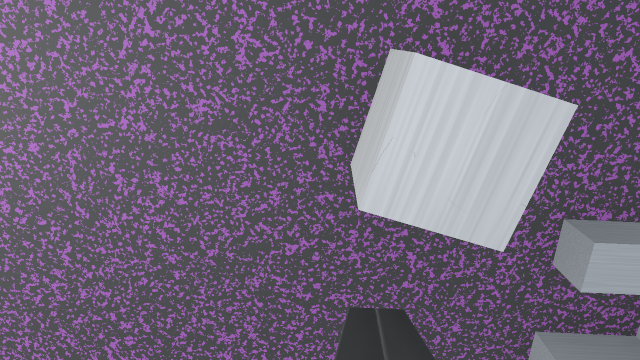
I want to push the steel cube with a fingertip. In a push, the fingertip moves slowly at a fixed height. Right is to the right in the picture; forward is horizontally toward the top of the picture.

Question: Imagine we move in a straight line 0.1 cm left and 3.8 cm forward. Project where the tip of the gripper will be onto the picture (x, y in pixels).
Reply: [376, 172]

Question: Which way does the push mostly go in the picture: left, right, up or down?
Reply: up

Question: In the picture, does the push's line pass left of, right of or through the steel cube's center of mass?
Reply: Left of it

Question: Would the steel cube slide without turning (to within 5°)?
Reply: No.
